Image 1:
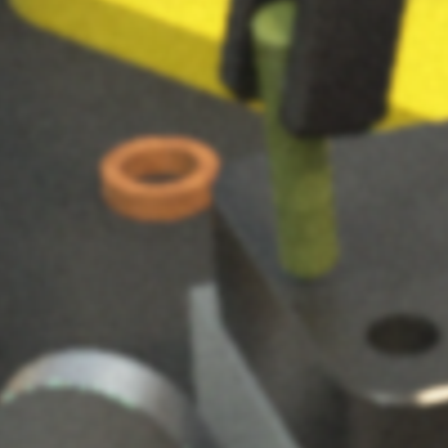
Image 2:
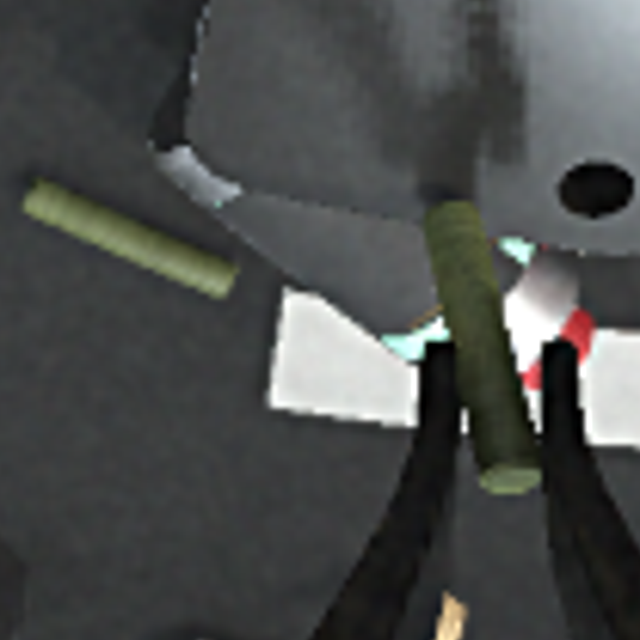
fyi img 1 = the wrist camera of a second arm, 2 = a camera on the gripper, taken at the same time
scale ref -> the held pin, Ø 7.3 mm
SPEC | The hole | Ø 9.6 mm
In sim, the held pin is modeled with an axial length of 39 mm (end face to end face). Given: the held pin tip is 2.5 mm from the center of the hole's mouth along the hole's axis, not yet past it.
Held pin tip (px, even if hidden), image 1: (309, 260)
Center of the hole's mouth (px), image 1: (403, 335)
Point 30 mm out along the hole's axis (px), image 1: (402, 116)
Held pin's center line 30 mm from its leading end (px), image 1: (291, 80)
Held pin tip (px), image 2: (449, 214)
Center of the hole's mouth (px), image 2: (596, 190)
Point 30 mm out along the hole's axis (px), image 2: (613, 361)
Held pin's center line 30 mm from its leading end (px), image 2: (497, 413)
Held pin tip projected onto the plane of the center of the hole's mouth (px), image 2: (450, 201)
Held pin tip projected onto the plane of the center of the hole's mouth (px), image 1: (310, 276)

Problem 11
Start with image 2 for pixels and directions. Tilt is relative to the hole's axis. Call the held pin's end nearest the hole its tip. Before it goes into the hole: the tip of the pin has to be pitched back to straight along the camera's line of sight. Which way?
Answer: Away from the lens

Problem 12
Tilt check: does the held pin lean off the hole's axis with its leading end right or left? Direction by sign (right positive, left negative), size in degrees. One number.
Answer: -10

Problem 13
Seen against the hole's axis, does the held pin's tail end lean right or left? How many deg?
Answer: Right, 10 degrees

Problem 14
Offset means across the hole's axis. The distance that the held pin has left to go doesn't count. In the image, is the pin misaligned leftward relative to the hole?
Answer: Yes

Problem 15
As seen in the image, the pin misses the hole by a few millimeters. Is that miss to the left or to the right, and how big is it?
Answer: To the left, 18.0 mm

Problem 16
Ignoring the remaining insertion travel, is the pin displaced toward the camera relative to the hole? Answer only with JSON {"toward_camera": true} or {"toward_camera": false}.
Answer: {"toward_camera": false}

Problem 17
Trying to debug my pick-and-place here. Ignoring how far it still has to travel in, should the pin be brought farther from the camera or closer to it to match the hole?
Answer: Closer

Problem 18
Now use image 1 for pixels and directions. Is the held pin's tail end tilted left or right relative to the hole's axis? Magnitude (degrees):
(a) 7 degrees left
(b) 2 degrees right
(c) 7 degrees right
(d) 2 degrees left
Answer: d

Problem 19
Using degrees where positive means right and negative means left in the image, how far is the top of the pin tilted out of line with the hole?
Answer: -2°
